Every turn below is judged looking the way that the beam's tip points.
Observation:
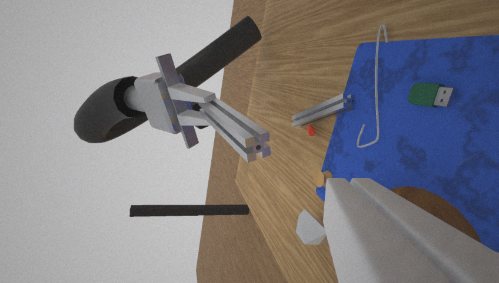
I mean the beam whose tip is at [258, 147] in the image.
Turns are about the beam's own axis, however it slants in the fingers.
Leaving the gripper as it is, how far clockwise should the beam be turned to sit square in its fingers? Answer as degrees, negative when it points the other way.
4.5

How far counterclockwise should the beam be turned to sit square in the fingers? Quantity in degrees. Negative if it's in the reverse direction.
-4.5
